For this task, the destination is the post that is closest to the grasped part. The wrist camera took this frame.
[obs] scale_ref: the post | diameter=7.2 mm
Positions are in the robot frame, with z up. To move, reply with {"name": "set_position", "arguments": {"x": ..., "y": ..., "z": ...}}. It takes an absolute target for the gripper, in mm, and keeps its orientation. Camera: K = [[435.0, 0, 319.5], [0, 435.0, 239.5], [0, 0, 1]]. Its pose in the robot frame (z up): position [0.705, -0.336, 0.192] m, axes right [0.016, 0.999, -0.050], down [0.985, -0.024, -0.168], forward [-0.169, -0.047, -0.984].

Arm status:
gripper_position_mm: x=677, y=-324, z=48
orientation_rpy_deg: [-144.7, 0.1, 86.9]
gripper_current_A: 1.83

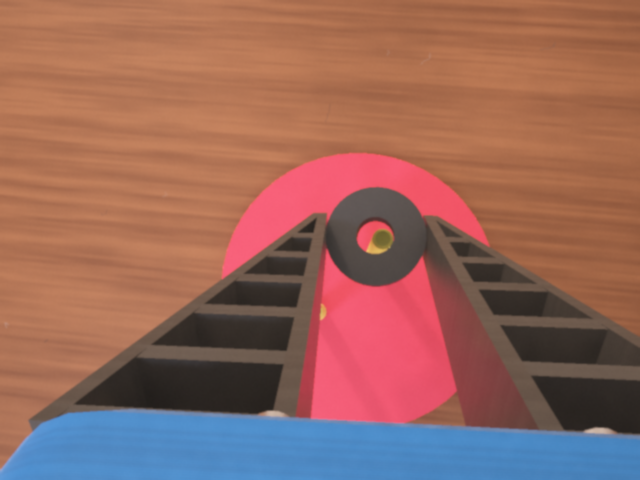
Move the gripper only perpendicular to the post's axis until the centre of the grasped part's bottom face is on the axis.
{"name": "set_position", "arguments": {"x": 676, "y": -321, "z": 48}}
